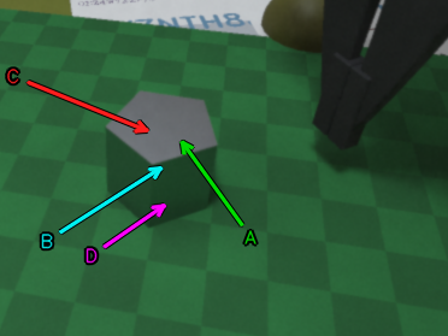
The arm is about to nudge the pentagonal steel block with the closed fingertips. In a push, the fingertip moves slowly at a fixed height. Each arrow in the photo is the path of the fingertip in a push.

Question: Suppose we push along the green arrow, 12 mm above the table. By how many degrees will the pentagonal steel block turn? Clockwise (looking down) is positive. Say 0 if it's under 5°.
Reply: -64

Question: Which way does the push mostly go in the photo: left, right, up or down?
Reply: up

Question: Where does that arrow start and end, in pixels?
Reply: From (241, 224) to (182, 142)
